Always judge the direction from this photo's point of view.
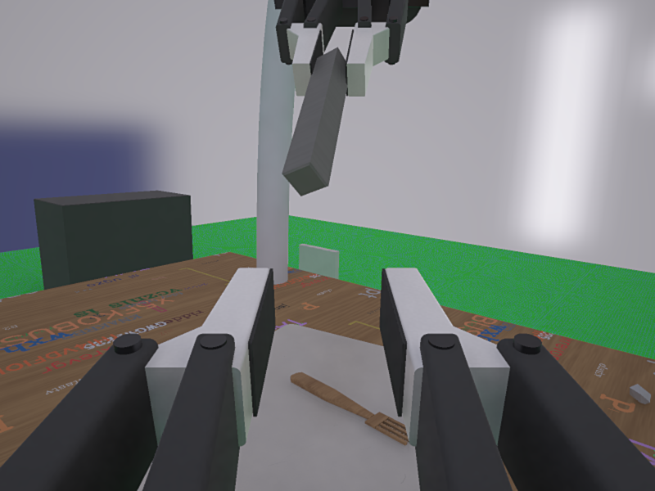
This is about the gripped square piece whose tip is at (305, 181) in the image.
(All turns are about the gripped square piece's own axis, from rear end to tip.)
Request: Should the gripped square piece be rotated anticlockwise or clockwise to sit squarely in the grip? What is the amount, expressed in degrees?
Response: 27.8° clockwise
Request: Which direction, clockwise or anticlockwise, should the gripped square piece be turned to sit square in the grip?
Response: Clockwise
